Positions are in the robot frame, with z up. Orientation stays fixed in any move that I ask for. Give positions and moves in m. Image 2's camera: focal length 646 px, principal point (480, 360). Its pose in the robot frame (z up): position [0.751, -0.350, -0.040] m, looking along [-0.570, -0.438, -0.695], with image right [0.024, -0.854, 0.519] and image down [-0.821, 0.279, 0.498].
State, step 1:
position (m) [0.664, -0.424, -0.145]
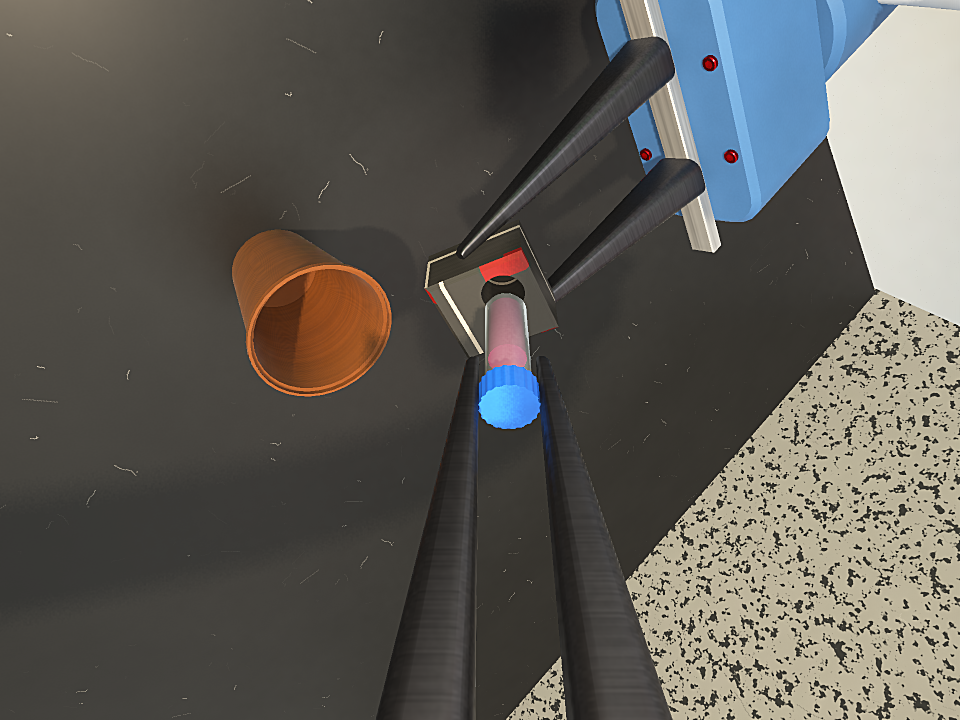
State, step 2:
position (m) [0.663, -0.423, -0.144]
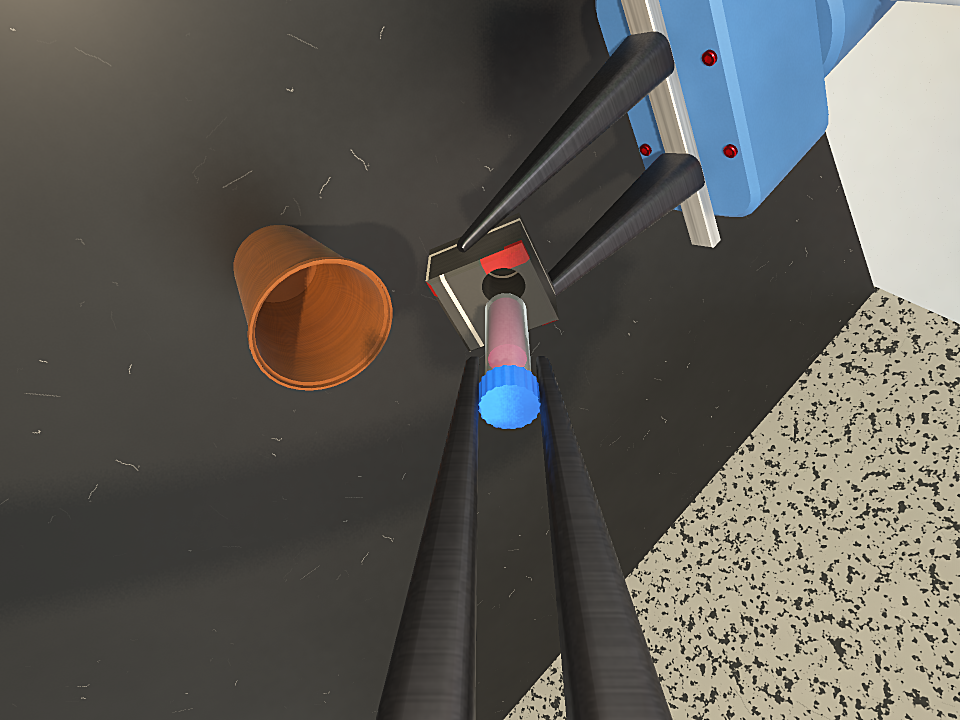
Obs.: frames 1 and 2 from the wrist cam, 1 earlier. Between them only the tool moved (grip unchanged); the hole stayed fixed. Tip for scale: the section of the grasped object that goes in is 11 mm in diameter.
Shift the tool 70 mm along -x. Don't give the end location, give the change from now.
[-0.070, 0.000, 0.000]
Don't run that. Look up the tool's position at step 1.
[0.664, -0.424, -0.145]
